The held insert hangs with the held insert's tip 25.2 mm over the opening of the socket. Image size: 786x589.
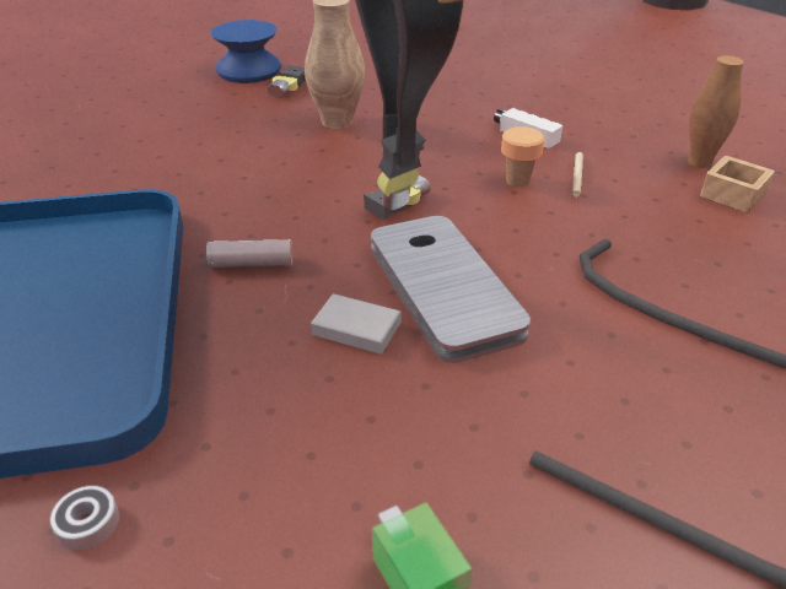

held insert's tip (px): (395, 201)
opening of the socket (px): (422, 241)
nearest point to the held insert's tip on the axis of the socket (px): (424, 188)
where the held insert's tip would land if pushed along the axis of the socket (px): (395, 254)
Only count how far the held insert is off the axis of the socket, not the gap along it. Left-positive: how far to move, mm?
-11.2 mm
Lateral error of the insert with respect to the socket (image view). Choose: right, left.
Left
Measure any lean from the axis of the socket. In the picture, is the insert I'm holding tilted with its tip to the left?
Yes
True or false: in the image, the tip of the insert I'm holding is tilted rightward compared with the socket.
False
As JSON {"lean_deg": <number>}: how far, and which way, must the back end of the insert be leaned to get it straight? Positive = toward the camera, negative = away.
{"lean_deg": -15}
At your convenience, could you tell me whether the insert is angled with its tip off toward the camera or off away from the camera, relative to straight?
Away
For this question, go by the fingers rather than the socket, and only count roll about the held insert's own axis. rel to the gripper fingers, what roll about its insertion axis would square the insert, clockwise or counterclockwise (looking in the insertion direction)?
clockwise
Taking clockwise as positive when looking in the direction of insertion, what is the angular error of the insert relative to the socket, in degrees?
-13°
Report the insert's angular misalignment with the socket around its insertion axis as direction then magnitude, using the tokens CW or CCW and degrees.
CCW 13
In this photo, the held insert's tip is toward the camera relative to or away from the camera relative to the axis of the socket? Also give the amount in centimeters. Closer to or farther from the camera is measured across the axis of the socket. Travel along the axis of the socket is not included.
toward, 0.97 cm
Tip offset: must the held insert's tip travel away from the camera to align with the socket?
yes
